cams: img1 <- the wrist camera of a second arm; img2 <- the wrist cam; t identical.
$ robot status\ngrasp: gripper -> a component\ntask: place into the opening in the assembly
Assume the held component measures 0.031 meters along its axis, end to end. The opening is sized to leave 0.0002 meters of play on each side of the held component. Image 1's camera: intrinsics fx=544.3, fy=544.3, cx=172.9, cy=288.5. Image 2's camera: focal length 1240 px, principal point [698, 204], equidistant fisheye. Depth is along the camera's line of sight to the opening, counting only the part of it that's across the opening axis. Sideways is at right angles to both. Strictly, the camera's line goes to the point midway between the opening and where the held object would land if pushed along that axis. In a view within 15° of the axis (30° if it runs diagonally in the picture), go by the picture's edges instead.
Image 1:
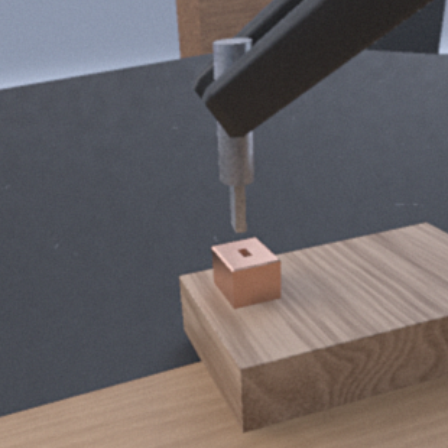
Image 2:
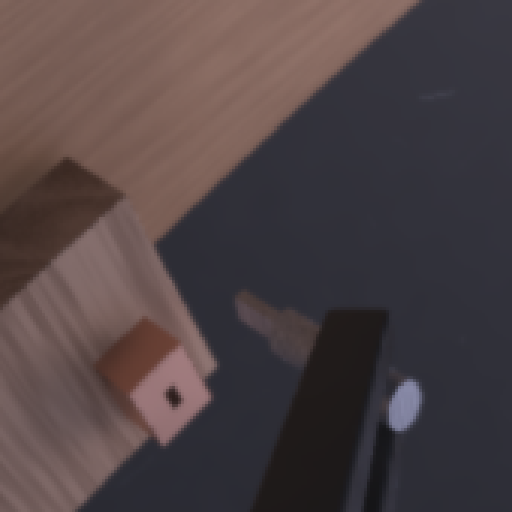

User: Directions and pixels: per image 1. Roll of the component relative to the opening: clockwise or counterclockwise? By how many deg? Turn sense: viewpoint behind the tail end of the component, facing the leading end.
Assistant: Can't tell exactly from this view: probably between 22 degrees clockwise and 7 degrees counterclockwise. I'd look again from closer, or from another side.
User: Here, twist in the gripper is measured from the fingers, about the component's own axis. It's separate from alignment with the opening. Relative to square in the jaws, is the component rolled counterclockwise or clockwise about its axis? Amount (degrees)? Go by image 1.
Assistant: Unclear from this view: probably between 20 degrees clockwise and 10 degrees counterclockwise. A closer look or another angle would help.
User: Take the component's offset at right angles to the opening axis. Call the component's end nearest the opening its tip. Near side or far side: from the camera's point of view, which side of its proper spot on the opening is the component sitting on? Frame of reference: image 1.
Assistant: Near side
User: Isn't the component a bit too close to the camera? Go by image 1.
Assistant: Yes
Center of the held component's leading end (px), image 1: [238, 228]
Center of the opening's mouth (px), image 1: [245, 252]
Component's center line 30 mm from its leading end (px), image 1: [232, 48]
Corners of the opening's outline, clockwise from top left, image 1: [236, 249], [245, 248], [253, 255], [244, 257]
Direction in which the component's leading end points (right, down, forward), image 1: [0.09, 0.87, 0.49]
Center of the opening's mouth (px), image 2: [173, 396]
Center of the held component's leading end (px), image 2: [241, 304]
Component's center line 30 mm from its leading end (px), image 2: [398, 402]
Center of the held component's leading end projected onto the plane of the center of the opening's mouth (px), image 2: [166, 255]
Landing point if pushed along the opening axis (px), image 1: [241, 309]
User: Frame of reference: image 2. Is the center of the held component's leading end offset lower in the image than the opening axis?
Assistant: No
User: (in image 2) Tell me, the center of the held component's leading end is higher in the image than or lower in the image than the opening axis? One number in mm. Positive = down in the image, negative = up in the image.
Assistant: -17
